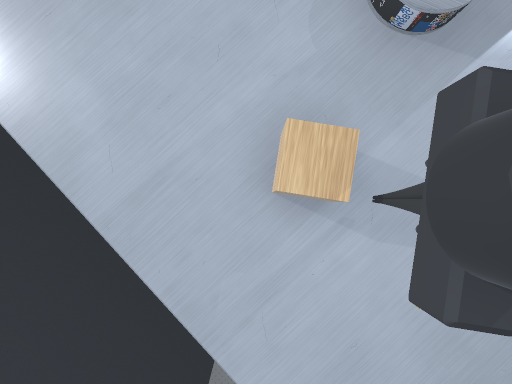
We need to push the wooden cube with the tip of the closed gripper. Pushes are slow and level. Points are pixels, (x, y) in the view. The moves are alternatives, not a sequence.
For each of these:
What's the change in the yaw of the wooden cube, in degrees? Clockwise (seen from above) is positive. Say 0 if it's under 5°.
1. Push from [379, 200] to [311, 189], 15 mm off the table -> 28
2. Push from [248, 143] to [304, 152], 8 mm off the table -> 19
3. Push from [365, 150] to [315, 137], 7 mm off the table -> -34
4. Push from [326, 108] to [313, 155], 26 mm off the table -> 0
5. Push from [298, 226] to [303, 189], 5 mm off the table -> 0
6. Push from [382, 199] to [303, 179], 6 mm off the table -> 23
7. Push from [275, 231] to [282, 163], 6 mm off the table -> 34
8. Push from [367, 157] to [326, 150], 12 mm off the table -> -15
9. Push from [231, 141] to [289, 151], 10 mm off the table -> 8
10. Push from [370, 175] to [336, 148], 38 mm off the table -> -21
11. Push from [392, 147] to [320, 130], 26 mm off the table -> -33
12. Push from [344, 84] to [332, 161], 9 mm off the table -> 24
